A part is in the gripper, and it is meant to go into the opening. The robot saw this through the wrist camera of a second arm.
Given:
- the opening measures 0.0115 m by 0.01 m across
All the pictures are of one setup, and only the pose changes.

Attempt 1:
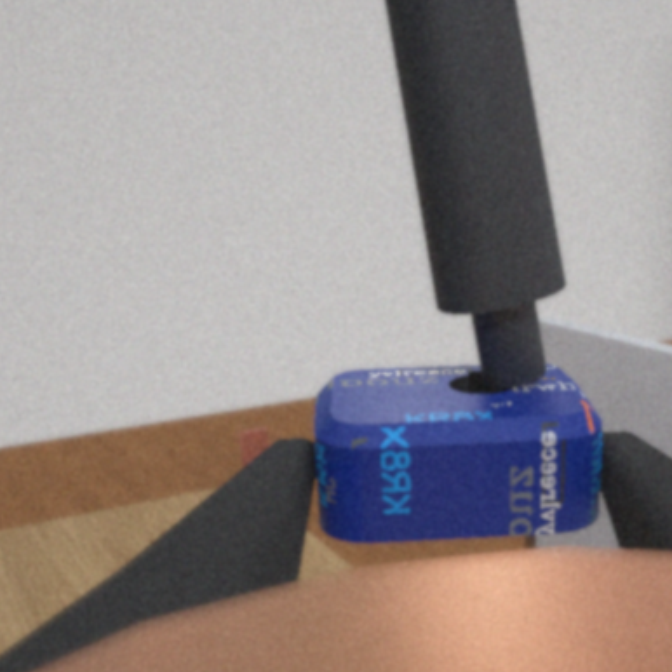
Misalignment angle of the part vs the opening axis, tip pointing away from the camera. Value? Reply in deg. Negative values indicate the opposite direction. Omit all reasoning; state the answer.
1
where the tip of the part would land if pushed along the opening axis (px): (514, 382)

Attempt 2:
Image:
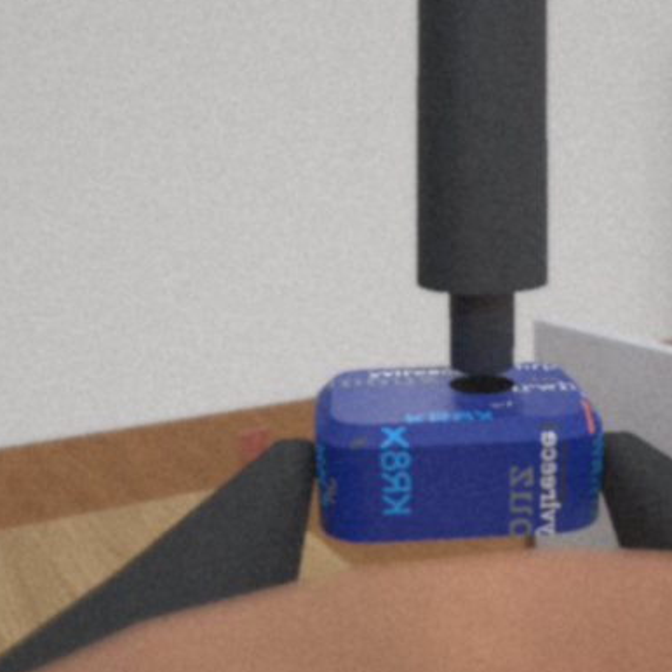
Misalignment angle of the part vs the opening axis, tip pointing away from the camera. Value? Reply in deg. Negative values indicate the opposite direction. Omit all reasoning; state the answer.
0
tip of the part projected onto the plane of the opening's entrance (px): (481, 384)

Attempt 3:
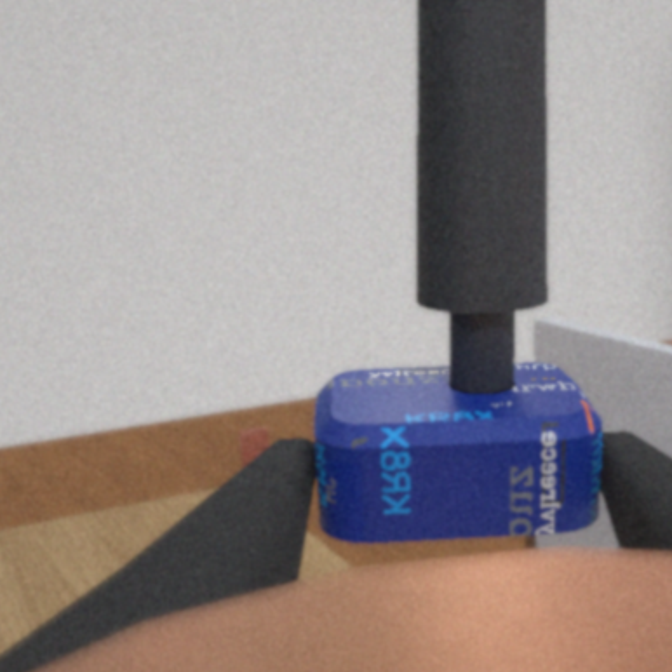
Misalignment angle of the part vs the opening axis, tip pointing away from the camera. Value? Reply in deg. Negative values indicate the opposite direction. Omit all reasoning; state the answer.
0
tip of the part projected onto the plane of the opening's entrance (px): (481, 384)

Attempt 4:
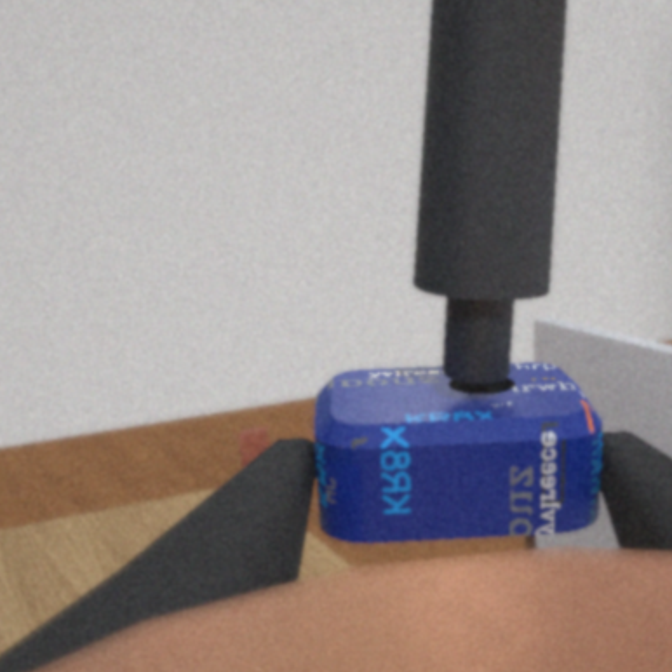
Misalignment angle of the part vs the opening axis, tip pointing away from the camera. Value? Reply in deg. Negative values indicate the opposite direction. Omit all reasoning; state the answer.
0
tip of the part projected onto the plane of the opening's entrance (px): (475, 396)

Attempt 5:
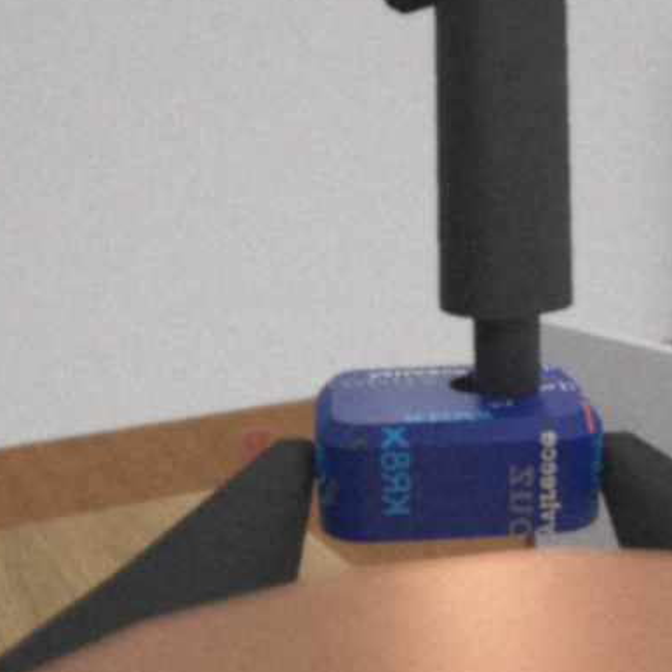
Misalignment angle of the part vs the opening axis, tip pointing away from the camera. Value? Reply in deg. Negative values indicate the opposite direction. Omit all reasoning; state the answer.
0
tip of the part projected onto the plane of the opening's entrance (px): (507, 390)

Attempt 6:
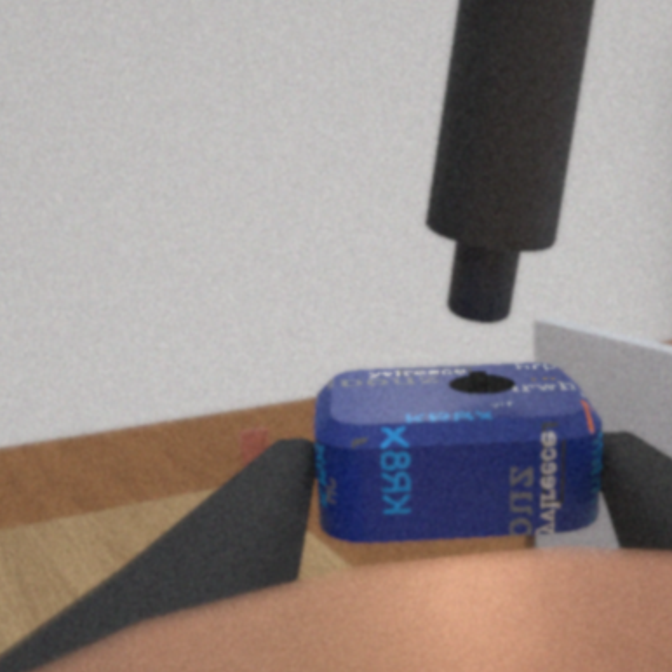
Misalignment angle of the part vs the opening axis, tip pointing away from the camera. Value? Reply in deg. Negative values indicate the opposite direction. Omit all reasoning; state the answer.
10
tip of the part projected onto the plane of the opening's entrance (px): (478, 375)

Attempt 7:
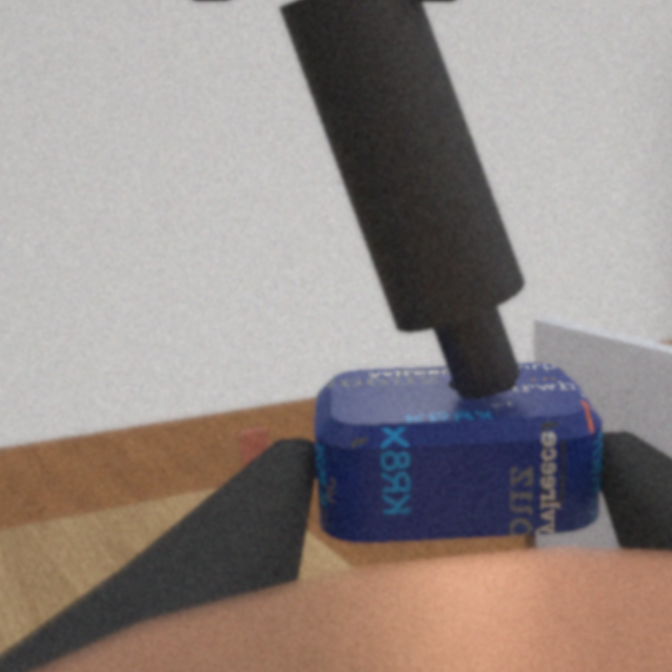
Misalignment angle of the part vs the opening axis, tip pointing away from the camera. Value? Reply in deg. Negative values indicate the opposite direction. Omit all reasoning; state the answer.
4
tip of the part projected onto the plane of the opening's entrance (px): (489, 396)

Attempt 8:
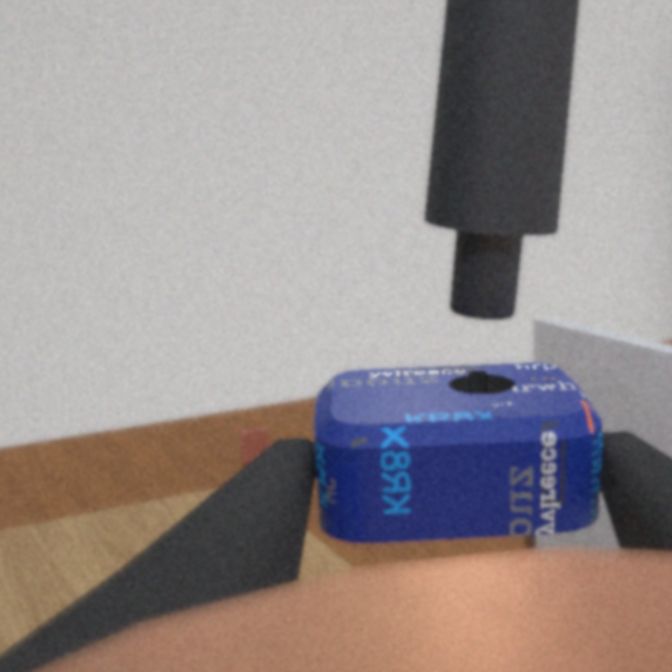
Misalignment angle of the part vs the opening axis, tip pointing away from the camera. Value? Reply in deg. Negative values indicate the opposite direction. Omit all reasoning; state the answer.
-1
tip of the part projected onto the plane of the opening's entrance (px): (482, 384)
